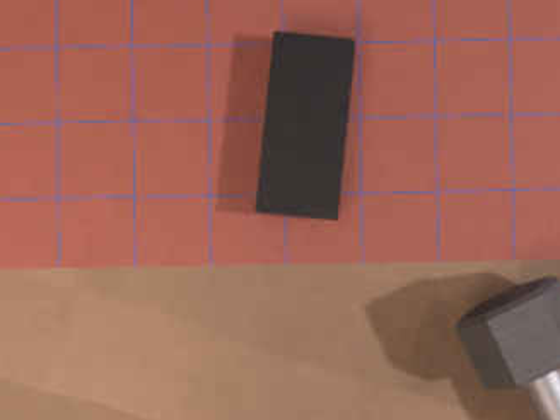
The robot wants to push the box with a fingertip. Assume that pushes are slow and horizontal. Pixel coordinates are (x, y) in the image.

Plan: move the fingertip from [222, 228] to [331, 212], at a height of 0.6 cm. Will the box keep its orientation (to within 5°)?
No
